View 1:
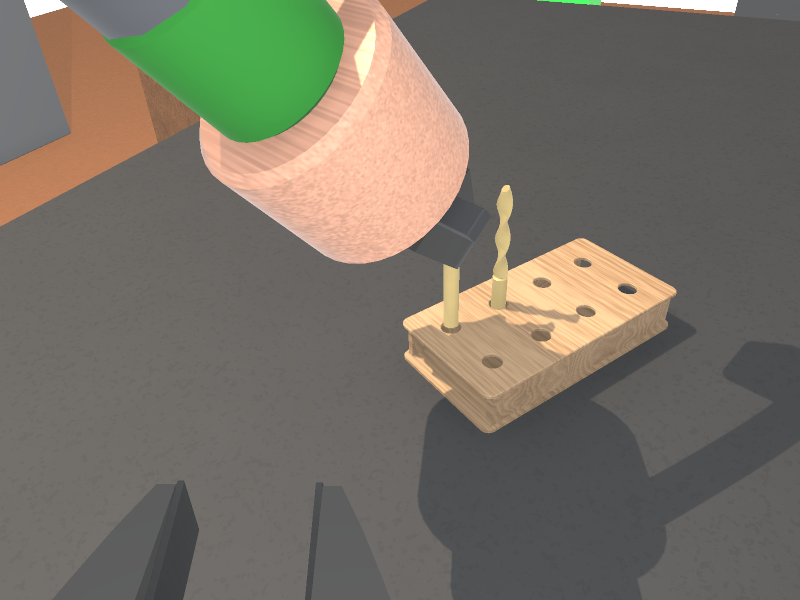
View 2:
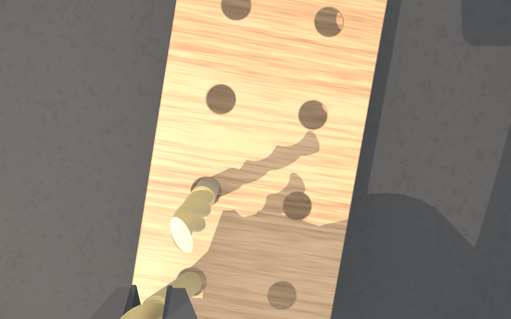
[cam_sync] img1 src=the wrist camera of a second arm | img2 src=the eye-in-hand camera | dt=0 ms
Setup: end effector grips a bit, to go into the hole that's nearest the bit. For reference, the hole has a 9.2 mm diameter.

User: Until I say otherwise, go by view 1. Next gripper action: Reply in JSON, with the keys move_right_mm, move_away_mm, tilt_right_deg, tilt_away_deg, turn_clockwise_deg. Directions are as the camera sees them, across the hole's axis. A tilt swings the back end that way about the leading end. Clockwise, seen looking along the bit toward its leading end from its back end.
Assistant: {"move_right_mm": 0.0, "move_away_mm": -0.1, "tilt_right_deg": 0, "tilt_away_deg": -11, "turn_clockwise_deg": 0}

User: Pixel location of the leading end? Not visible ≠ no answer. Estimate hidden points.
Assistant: [450, 325]

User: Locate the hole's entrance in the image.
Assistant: [450, 326]

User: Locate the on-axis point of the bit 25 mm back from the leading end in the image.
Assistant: [451, 276]

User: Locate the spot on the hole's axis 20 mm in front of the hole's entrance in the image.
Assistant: [451, 292]

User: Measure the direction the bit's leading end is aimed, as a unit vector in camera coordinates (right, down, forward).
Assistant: [0.02, 0.90, 0.44]

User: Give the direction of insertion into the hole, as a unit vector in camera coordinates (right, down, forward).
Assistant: [0.04, 0.80, 0.60]

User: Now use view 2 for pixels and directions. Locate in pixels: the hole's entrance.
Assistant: [191, 282]

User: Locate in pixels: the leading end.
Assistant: [190, 282]

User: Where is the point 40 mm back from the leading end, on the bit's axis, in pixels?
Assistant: [151, 314]

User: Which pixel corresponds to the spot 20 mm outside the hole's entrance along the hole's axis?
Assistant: [183, 305]

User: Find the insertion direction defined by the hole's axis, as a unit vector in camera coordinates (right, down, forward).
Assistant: [-0.04, -0.06, 1.00]

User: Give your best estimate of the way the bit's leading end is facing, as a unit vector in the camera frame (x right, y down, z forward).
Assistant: [0.09, 0.08, 0.99]

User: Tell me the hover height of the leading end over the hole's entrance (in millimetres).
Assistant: 0.7 mm

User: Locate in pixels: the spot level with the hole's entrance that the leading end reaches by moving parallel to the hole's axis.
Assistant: [191, 281]

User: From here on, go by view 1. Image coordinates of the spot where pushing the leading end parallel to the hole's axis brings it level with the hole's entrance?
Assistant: [450, 326]
